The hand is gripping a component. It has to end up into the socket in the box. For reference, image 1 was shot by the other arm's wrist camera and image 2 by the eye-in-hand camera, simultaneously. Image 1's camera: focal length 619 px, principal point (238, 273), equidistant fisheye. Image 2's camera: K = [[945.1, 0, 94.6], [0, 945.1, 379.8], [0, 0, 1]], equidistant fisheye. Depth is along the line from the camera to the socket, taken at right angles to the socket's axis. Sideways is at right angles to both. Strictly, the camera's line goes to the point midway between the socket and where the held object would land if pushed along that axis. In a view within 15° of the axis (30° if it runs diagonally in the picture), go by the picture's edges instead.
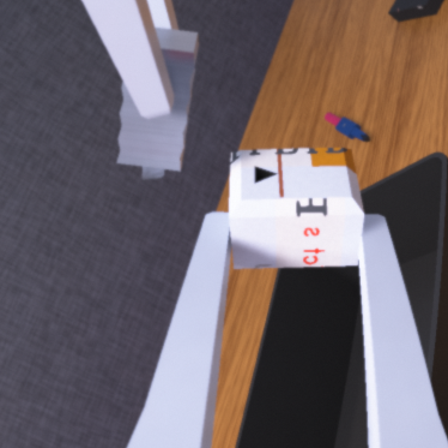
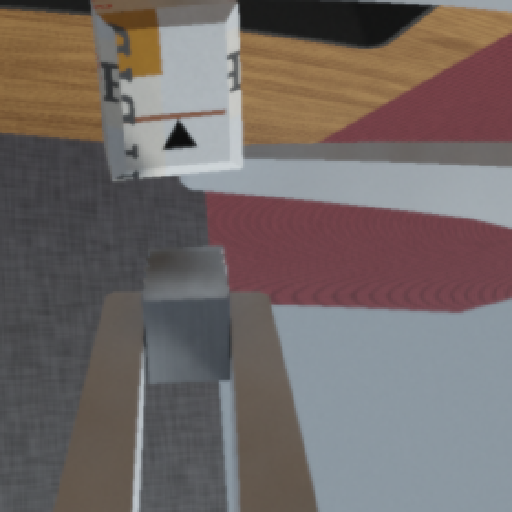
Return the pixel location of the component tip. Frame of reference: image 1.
(149, 176)

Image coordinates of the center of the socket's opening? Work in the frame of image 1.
(262, 174)

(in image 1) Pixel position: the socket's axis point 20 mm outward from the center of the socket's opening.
(258, 82)

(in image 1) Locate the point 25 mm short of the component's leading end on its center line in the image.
(162, 53)

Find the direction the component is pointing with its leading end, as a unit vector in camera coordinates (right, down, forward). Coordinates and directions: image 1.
[-0.16, 0.74, 0.65]

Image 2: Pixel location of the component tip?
(187, 275)

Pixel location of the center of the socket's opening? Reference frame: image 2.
(179, 138)

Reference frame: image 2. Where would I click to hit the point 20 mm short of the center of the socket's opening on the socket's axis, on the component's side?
(204, 196)

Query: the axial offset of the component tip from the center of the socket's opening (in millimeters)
0.6 mm

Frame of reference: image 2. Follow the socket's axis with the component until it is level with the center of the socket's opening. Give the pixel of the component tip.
(186, 273)

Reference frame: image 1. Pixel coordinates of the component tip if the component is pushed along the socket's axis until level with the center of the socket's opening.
(150, 179)

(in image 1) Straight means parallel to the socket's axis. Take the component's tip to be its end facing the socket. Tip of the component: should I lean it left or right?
Right.

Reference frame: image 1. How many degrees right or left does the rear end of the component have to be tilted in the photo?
13° left.

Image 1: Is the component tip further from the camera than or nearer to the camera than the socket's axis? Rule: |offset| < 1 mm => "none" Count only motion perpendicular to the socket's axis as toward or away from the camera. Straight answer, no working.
further

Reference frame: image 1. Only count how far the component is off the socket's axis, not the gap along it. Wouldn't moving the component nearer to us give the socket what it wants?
Yes

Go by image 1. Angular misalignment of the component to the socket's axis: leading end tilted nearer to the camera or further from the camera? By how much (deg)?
nearer, 6°

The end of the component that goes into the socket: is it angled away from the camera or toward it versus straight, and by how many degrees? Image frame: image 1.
Toward the camera, 6°

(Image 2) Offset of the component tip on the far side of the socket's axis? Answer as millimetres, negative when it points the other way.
20.4
